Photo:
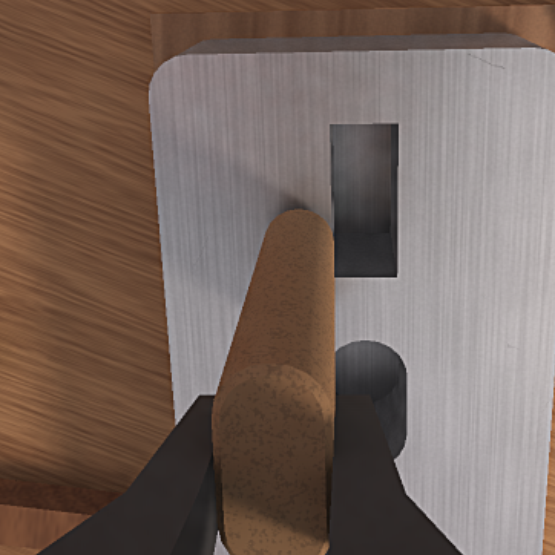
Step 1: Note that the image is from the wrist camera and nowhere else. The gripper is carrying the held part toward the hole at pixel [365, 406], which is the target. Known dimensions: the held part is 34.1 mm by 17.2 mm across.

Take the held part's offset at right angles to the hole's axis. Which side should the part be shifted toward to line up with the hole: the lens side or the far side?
the far side
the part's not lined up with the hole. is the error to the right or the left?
to the left
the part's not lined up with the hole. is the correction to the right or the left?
to the right
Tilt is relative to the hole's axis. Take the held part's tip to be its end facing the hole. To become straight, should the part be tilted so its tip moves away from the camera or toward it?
It should be tilted so its tip moves toward the camera.
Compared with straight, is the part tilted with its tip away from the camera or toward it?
It's tilted with its tip away from the camera.
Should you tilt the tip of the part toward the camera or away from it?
toward
